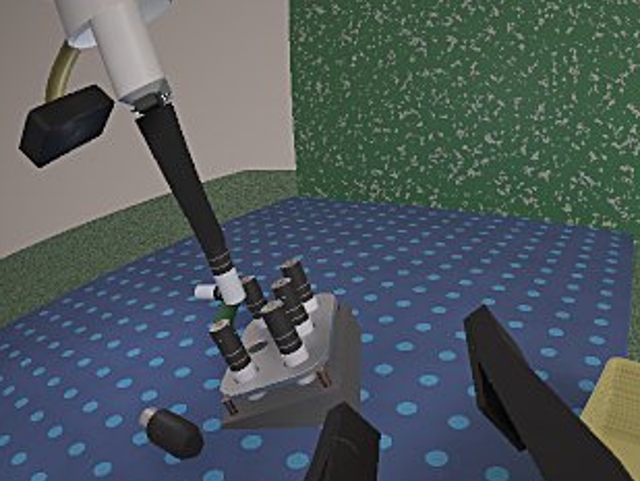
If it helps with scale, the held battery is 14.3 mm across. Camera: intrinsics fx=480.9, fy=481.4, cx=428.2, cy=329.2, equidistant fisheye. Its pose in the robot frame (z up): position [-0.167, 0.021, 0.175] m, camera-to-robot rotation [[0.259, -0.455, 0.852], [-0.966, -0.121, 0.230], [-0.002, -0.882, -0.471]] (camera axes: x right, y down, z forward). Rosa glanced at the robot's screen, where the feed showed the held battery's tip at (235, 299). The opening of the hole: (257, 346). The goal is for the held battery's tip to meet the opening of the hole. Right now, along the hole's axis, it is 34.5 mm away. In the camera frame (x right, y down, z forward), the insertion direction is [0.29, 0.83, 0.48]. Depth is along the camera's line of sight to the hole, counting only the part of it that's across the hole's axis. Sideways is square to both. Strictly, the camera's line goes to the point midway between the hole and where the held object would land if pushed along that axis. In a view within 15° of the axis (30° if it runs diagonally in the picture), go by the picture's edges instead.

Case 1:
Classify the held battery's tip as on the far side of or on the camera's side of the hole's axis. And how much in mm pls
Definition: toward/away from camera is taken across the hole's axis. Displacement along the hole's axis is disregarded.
Unclear from this view: probably between 10 mm to the camera's side and 6 mm to the far side. A closer look or another angle would help.
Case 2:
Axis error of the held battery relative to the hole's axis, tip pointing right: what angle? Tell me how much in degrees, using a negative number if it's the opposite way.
-3
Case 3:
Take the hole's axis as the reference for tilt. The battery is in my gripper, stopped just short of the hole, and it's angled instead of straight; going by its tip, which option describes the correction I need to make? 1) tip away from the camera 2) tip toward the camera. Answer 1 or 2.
2
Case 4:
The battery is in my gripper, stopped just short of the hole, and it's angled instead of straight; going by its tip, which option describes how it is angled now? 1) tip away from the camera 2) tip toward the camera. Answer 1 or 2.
1
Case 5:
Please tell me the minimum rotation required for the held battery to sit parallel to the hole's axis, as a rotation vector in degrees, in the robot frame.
[-9, 4, -2]
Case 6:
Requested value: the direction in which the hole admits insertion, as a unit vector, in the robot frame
[0.10, -0.27, -0.96]
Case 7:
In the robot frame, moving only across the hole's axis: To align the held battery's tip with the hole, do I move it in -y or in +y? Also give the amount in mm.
1 mm -y
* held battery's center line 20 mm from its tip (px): (224, 272)
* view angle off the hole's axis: 68 degrees
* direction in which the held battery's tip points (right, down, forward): [0.16, 0.79, 0.59]
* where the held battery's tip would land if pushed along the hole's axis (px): (258, 343)
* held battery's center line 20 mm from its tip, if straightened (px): (222, 271)
